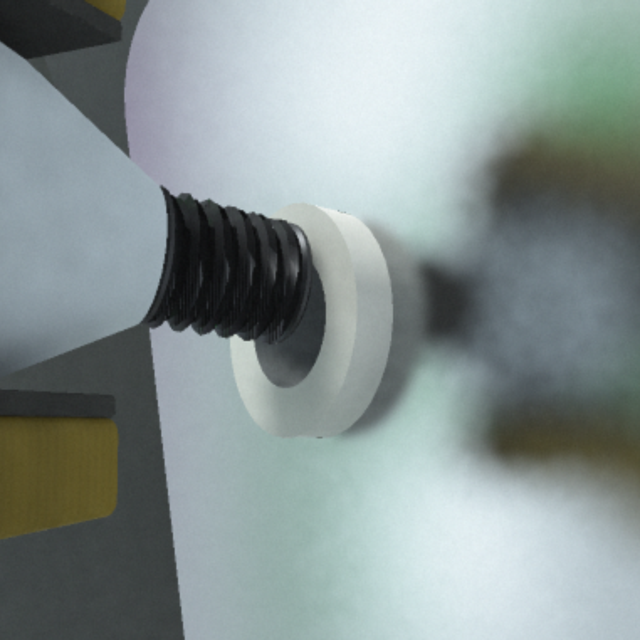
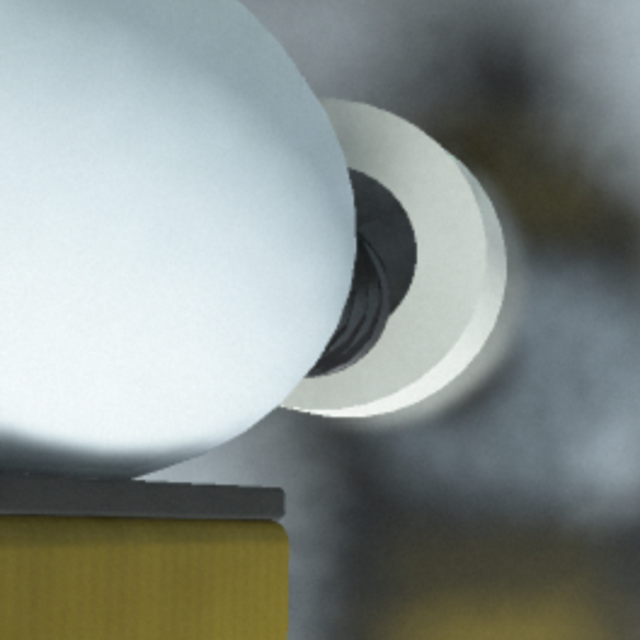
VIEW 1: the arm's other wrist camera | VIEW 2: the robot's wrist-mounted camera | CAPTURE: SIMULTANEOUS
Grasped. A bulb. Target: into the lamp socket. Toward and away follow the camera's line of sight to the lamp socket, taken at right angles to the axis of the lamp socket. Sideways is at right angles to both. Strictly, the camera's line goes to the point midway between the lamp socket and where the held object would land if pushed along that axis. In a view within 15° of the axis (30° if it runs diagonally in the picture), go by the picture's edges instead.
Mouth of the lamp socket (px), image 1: (287, 320)
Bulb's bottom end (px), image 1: (285, 284)
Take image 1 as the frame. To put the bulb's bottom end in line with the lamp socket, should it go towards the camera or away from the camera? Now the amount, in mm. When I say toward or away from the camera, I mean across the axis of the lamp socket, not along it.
Away, 0.1 mm
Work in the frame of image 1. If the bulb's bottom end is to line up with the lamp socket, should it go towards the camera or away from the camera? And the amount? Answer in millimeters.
Away, 0.1 mm
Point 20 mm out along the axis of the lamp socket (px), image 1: (31, 289)
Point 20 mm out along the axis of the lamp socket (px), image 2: (111, 152)
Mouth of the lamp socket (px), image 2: (322, 253)
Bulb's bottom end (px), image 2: (304, 296)
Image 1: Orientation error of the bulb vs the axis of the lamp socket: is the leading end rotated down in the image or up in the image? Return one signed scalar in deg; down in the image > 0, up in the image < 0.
3
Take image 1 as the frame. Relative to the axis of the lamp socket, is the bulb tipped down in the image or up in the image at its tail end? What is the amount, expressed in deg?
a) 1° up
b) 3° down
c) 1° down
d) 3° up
d
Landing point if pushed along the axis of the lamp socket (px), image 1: (292, 285)
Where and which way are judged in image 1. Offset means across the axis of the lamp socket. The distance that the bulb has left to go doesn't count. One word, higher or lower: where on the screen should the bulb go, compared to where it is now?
lower
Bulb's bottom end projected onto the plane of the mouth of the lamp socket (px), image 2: (310, 299)
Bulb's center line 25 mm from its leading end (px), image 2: (49, 211)
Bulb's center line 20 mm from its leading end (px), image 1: (19, 229)
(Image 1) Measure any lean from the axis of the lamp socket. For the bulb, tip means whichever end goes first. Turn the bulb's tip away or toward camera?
away
